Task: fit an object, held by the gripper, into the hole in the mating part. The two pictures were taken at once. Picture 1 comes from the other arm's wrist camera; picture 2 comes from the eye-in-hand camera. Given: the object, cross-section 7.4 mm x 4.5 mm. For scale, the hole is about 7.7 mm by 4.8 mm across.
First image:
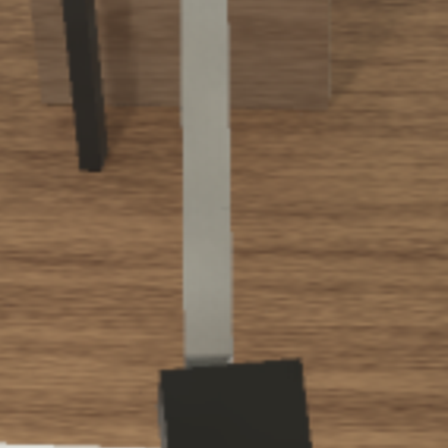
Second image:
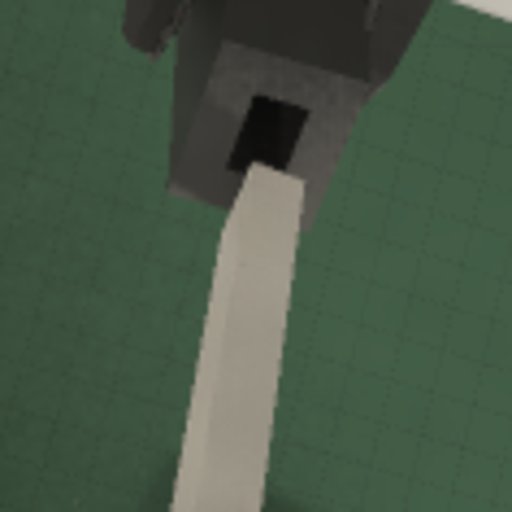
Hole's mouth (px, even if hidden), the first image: (225, 383)
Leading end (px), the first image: (208, 368)
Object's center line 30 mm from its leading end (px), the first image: (204, 75)
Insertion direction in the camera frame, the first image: [0.12, 0.97, -0.20]
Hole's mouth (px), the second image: (267, 139)
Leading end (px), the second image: (263, 204)
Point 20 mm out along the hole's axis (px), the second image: (268, 287)
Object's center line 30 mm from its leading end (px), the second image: (227, 432)
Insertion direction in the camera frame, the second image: [-0.02, -0.65, 0.76]
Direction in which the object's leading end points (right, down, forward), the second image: [0.07, -0.63, 0.78]
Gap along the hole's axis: 2.6 mm
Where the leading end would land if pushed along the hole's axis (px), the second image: (263, 186)
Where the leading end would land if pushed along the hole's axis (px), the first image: (211, 394)
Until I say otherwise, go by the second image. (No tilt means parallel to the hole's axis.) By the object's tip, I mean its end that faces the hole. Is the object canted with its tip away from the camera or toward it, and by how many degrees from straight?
Tip away from the camera, 1.8°
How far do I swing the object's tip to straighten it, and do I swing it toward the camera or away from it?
1.8°, toward the camera
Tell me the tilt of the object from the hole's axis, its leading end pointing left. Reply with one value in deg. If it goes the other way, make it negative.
-5.0
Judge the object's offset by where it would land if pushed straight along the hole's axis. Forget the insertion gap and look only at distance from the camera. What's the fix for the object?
Move it toward the camera.
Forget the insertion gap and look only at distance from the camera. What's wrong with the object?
Too far from the camera.
